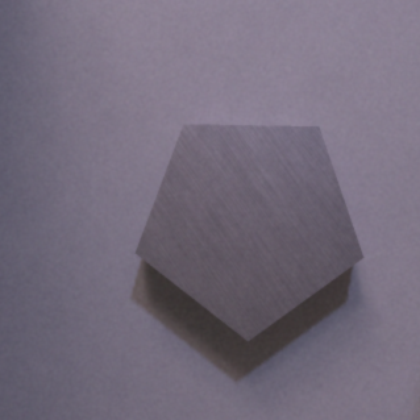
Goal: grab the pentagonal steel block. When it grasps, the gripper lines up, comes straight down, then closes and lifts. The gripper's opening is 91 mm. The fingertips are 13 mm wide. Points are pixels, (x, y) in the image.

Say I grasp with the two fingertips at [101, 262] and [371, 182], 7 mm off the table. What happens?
It's held firmly, and lifts cleanly.
